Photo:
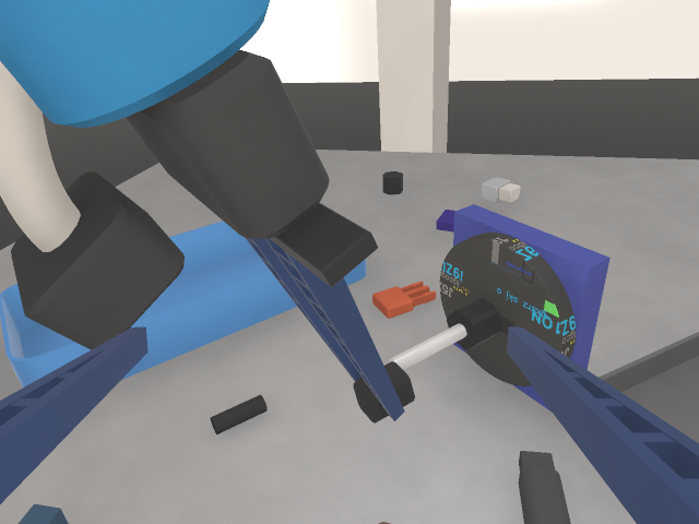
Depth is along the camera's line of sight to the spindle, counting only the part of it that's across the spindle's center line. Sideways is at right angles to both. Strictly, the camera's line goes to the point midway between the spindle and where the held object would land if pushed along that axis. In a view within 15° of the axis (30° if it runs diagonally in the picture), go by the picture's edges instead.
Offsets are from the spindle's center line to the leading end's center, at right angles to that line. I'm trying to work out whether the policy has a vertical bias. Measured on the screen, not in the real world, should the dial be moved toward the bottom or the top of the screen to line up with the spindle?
Top
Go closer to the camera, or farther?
Farther.
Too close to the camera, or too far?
Too close.
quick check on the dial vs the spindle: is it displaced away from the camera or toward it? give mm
toward the camera, 3 mm
